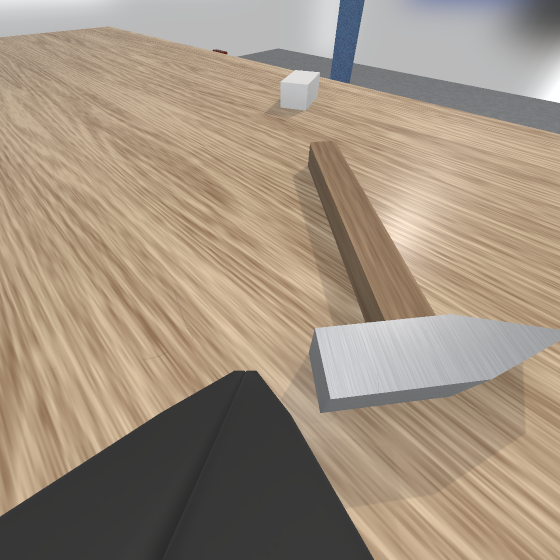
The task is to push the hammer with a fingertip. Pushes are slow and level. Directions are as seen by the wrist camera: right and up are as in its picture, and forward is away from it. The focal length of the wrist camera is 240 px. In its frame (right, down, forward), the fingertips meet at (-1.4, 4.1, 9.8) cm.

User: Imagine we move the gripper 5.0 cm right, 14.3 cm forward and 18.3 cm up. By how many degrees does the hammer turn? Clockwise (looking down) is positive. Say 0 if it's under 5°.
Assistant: 0
